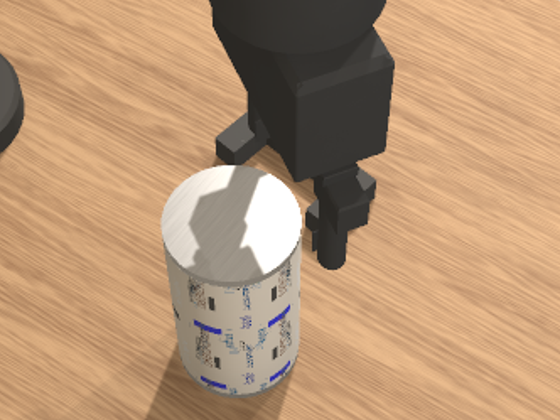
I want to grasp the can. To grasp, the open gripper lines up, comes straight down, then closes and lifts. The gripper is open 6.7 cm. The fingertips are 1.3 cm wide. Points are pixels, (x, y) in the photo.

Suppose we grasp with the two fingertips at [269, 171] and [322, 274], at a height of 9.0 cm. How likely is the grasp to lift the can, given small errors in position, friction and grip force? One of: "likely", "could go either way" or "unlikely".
unlikely
